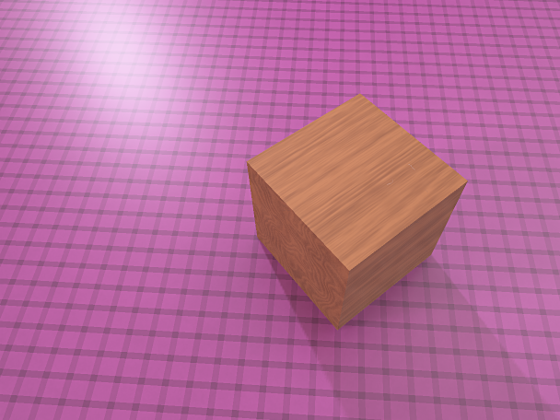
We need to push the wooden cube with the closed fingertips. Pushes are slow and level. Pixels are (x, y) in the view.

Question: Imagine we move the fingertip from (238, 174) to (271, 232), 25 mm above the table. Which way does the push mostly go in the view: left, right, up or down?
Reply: down

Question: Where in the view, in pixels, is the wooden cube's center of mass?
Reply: (348, 212)

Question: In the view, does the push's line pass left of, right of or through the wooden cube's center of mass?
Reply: Left of it

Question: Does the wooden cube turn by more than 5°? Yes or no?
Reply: Yes
